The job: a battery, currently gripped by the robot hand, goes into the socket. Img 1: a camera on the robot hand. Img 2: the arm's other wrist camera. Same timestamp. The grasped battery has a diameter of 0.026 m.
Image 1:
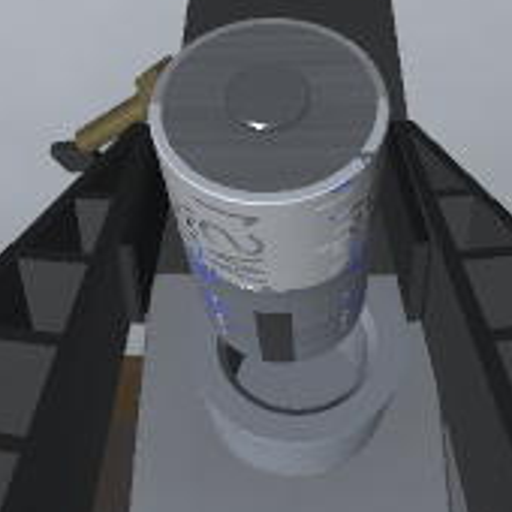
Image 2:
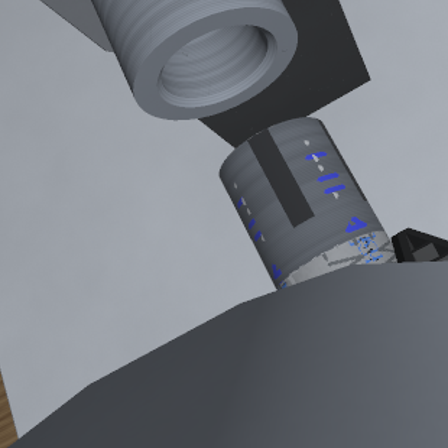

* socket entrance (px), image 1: (297, 341)
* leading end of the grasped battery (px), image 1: (283, 289)
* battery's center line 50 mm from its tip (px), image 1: (268, 100)
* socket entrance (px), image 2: (218, 68)
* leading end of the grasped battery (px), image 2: (271, 150)
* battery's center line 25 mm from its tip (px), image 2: (324, 247)
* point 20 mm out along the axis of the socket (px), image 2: (254, 140)
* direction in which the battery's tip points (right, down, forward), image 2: [-0.47, -0.84, 0.26]
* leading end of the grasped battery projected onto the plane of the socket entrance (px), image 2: (229, 65)
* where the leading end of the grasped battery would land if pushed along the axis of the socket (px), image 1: (284, 337)
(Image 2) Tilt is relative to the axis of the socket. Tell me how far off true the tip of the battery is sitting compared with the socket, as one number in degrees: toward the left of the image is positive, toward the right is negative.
2°
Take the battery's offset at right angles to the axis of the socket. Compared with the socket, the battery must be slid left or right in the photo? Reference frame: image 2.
Left
